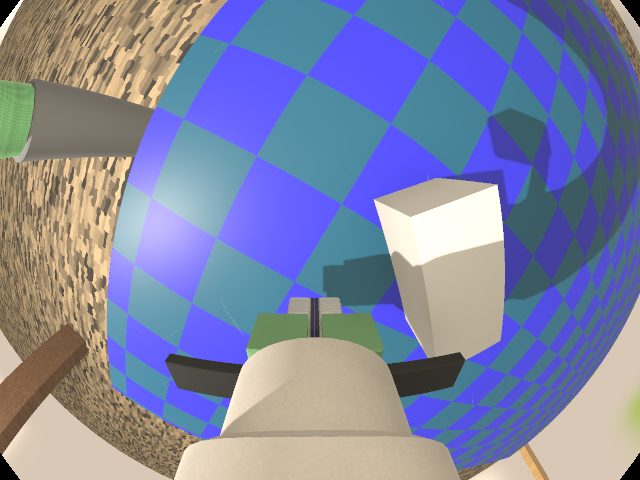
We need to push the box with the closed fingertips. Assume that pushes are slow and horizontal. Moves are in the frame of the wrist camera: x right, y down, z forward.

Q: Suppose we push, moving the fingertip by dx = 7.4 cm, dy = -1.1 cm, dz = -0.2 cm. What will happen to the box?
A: It slides, and turns counterclockwise by about 35° (seen from above).

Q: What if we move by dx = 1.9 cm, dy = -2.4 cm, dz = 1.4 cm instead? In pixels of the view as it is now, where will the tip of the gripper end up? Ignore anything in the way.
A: (346, 267)
